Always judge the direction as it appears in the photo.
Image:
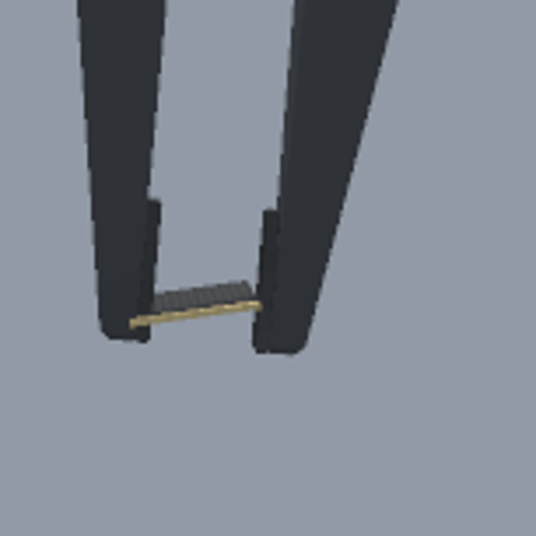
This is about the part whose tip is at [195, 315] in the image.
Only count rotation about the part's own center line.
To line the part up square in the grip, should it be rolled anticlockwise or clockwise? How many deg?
Clockwise, 13°
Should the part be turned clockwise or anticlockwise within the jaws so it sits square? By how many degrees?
Clockwise, 13°
